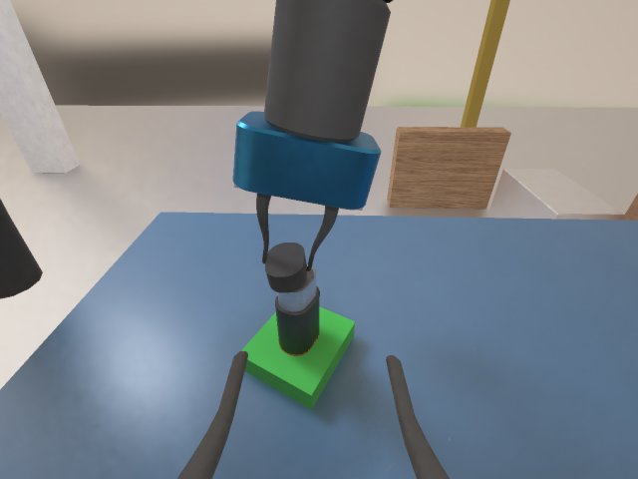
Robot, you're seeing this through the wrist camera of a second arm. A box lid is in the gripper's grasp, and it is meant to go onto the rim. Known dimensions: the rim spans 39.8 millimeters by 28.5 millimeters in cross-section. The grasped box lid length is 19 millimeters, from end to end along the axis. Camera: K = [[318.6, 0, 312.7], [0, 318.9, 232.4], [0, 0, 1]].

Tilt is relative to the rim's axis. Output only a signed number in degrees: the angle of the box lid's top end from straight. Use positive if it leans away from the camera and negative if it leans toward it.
-3
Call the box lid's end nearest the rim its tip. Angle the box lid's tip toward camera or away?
toward
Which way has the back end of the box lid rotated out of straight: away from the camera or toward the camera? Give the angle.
Toward the camera, 3°
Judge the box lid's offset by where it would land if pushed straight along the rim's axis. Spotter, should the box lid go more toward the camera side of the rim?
No
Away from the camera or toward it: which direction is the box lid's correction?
Away from the camera.
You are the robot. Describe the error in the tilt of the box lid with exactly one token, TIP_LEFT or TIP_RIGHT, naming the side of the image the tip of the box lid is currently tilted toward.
TIP_RIGHT
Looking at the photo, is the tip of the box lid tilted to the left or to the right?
To the right.
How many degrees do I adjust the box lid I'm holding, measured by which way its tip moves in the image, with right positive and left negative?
-6°
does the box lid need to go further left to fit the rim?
no
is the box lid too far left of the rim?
yes
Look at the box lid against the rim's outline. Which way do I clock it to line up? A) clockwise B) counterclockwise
A
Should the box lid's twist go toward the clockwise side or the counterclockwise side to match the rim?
clockwise
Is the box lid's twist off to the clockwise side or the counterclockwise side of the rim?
counterclockwise
